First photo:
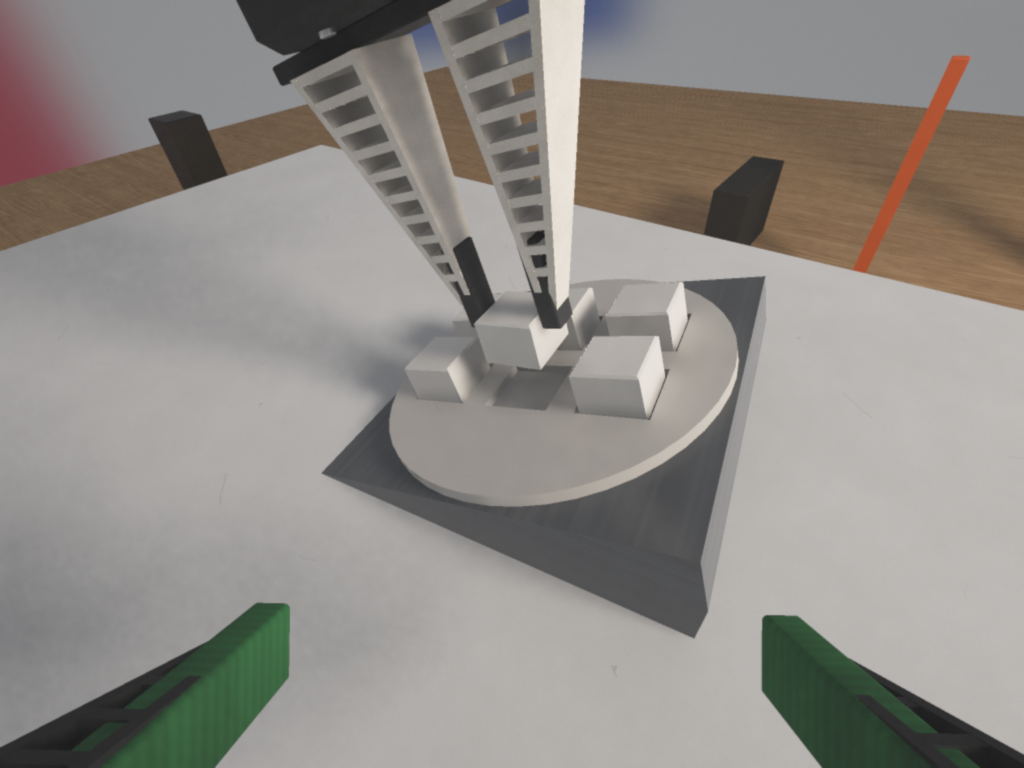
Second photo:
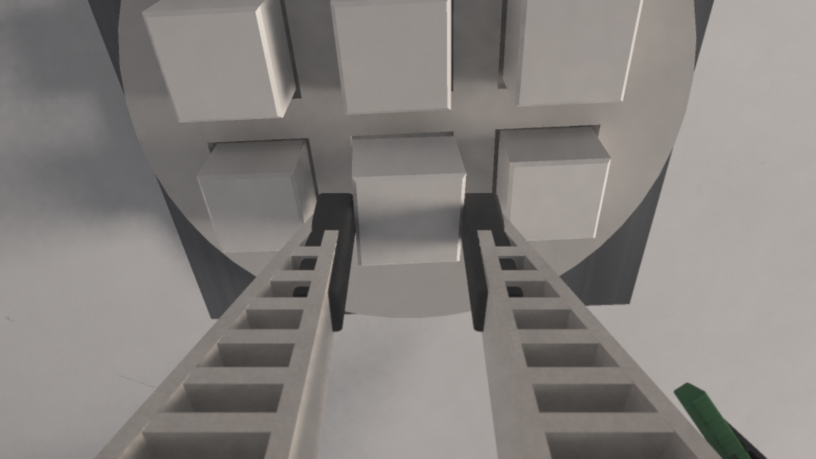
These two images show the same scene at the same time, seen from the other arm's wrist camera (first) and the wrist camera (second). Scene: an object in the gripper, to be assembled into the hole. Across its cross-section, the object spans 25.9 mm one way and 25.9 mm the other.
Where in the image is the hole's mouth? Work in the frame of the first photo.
(529, 385)
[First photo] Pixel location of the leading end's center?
(528, 349)
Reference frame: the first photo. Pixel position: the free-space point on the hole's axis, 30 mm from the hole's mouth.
(507, 326)
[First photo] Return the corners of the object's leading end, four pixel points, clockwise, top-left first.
(518, 331), (565, 336), (540, 369), (490, 363)
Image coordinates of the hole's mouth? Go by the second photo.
(404, 178)
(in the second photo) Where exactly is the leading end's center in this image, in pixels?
(403, 179)
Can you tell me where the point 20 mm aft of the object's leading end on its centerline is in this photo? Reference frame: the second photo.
(409, 222)
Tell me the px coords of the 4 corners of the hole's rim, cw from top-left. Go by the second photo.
(350, 136), (453, 131), (453, 216), (360, 220)
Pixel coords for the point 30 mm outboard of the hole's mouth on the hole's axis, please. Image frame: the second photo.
(403, 238)
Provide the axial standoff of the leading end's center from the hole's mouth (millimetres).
13.5 mm
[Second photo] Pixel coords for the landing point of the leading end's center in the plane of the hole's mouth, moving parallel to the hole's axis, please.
(404, 155)
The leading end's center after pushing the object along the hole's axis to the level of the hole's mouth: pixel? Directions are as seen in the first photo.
(537, 374)
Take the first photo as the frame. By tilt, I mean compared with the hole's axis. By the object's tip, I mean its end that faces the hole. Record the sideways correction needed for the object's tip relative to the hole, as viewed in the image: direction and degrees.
Right, 3°
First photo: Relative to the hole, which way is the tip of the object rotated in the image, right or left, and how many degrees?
Left, 3 degrees
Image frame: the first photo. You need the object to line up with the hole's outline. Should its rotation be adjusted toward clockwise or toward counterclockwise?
It should be adjusted toward counterclockwise.
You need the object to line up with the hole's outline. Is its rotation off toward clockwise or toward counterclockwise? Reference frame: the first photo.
It's off toward clockwise.
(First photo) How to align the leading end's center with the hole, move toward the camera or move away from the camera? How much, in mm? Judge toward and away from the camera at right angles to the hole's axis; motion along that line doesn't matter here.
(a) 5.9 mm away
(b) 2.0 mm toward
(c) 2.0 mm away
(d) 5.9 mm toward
d
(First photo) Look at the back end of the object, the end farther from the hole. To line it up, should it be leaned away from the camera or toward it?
Away
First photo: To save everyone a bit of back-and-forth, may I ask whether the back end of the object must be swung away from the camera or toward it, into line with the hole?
Away
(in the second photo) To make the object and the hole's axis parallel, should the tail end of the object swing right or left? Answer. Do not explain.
left
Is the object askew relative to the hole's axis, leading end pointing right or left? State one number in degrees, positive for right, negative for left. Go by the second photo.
-4
